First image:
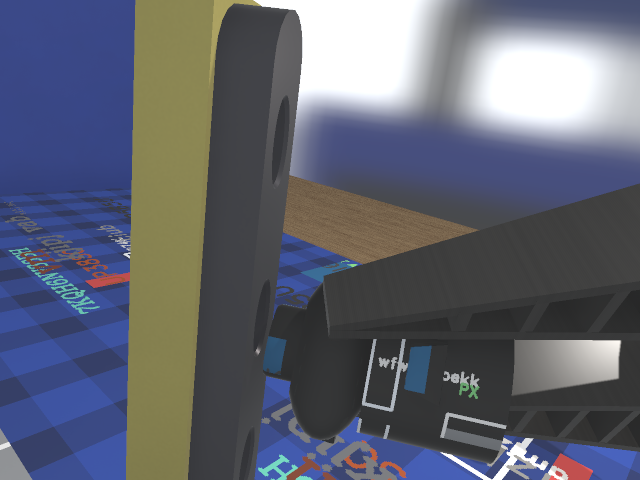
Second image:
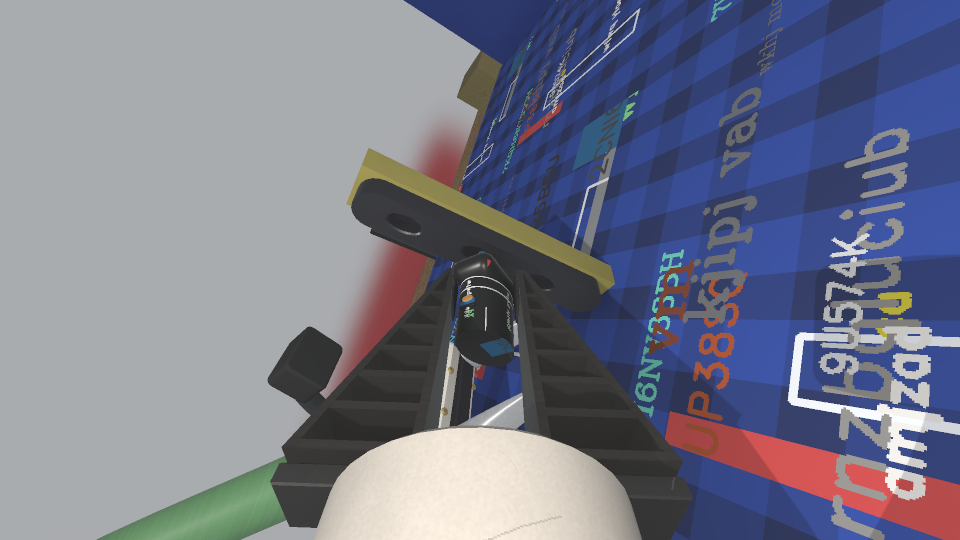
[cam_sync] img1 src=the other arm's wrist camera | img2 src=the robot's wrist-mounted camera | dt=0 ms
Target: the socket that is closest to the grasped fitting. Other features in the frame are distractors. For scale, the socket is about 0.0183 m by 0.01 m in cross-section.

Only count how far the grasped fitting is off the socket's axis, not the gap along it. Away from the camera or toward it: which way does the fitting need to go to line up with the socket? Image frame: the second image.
toward

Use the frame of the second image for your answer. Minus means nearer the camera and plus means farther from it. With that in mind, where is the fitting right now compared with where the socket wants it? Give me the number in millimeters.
+1.4 mm

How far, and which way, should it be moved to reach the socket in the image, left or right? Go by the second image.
5.8 mm left

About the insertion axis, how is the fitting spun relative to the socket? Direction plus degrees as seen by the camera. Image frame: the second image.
CW 29.9°

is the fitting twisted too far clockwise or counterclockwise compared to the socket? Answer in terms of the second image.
clockwise

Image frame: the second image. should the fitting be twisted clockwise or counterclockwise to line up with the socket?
counterclockwise

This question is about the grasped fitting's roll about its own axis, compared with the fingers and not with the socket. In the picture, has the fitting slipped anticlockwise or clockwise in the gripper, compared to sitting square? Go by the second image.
anticlockwise

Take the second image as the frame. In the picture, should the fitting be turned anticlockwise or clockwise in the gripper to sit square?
clockwise

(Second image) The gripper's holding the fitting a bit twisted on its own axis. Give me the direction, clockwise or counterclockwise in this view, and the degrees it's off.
Counterclockwise, 30.7°
